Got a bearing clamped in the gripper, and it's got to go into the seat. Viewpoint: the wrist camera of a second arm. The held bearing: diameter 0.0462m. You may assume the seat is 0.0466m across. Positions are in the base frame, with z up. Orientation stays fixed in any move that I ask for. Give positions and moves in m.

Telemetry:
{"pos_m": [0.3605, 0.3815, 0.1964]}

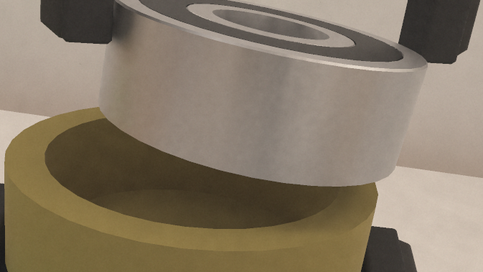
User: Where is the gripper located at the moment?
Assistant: [0.3605, 0.3815, 0.1964]
